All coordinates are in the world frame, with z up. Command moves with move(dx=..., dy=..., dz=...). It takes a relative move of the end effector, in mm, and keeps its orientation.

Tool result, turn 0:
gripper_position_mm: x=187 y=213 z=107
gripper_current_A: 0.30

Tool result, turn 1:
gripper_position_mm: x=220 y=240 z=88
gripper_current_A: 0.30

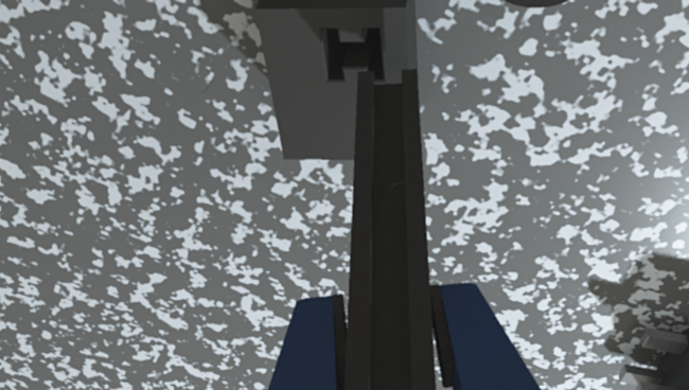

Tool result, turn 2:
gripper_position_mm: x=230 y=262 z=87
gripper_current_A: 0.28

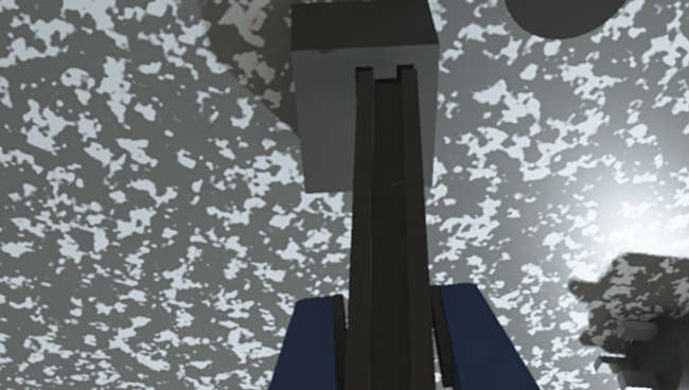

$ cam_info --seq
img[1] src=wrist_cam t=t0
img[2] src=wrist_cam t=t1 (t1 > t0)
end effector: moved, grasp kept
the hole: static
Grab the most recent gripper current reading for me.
0.28 A
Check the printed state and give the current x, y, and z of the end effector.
x=230 y=262 z=87
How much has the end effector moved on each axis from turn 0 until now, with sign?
x=43 y=49 z=-20
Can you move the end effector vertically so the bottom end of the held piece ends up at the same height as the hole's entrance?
move(dx=0, dy=0, dz=-10)
